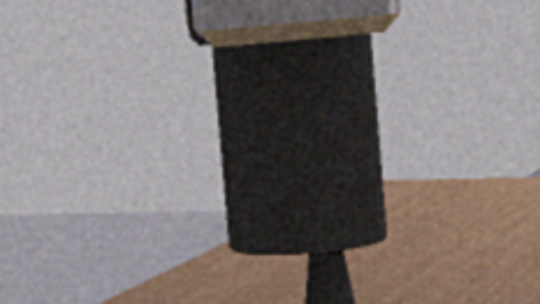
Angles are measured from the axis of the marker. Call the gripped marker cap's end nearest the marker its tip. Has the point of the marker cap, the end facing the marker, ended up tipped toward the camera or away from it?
Toward the camera
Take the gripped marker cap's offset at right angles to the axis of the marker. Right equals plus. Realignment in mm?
1.9 mm
